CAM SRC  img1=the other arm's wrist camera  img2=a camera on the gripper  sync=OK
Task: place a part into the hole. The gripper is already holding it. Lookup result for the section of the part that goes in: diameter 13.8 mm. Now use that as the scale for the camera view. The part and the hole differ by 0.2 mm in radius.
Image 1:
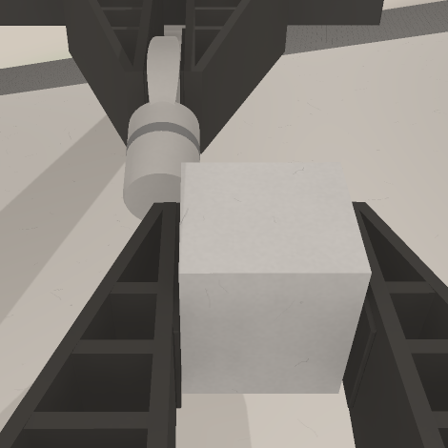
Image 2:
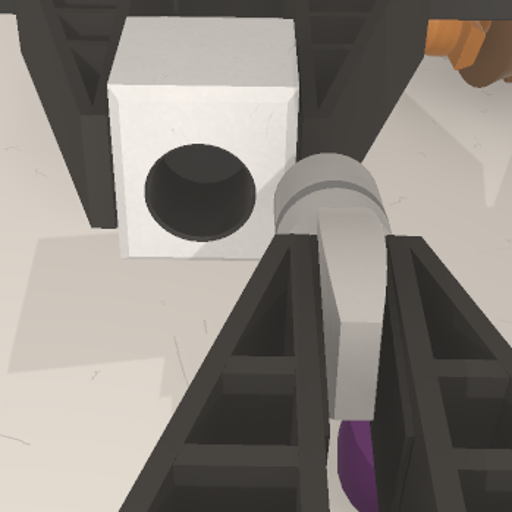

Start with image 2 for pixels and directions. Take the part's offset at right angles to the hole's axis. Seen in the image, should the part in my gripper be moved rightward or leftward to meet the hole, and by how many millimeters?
Leftward, 16.8 mm

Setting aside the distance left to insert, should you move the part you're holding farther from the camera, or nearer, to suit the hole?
Farther

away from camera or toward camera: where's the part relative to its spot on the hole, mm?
toward camera, 1.7 mm

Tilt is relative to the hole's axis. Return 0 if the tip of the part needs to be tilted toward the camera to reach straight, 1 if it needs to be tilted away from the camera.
0

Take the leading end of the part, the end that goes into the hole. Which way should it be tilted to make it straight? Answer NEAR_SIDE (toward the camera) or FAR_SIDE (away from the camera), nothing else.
NEAR_SIDE
